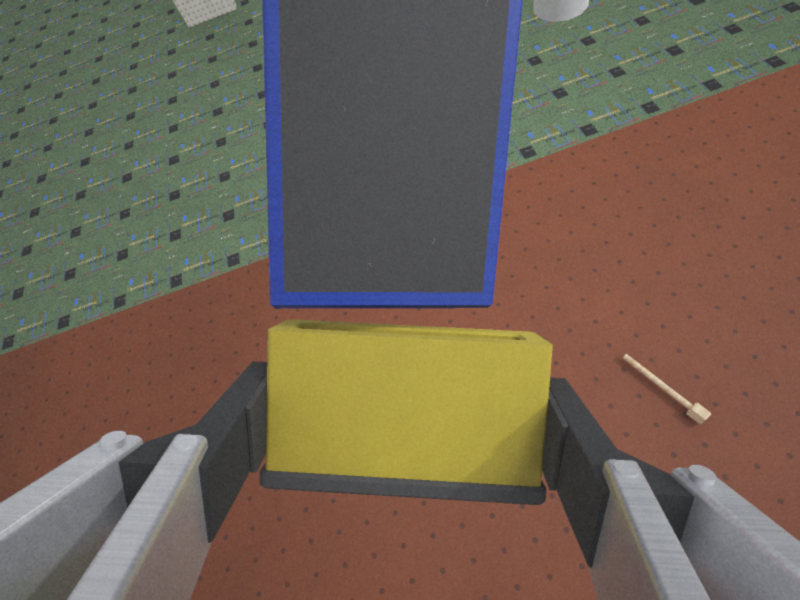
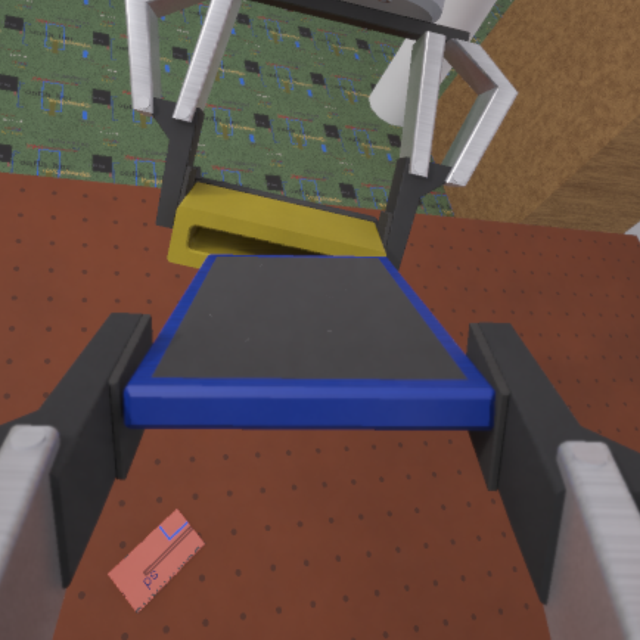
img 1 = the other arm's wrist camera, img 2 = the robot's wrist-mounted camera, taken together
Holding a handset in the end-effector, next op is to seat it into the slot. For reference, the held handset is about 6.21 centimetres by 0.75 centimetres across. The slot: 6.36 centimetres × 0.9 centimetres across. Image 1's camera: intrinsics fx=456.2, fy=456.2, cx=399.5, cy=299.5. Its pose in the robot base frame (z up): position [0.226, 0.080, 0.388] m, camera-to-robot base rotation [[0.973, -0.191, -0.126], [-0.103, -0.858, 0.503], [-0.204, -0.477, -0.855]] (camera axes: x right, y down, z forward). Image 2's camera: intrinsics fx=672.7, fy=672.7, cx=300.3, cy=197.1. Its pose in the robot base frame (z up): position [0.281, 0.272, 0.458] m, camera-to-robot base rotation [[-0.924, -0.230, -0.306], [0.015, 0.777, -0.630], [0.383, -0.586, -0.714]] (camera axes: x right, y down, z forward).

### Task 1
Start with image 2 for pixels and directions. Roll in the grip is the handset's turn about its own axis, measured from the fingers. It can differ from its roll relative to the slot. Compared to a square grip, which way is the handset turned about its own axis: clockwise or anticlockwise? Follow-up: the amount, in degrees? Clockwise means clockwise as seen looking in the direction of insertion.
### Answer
0 degrees
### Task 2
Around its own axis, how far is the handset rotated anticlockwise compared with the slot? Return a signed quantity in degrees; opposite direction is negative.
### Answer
+12
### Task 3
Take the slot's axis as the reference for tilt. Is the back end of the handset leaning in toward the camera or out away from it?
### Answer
toward
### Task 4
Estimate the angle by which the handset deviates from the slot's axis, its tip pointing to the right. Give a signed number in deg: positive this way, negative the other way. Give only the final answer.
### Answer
-1
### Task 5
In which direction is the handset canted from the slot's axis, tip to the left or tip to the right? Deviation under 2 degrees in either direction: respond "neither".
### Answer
neither
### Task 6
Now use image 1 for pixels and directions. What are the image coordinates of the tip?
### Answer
(384, 306)
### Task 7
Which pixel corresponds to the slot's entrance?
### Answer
(409, 331)
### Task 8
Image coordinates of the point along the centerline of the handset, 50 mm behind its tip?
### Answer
(391, 117)
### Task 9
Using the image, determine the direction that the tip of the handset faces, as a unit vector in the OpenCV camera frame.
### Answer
[-0.05, 0.97, 0.25]
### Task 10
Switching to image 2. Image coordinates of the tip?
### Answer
(297, 265)
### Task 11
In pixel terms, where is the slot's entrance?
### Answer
(276, 257)
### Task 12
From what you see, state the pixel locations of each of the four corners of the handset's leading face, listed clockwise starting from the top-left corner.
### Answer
(210, 257), (383, 259), (383, 273), (210, 271)
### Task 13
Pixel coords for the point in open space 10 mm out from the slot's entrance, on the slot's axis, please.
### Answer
(275, 266)
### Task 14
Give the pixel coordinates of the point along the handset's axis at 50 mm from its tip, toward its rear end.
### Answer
(300, 301)
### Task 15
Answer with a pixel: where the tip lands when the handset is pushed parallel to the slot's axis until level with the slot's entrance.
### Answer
(297, 258)
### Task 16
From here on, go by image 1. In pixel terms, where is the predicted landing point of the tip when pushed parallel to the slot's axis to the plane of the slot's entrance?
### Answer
(383, 330)
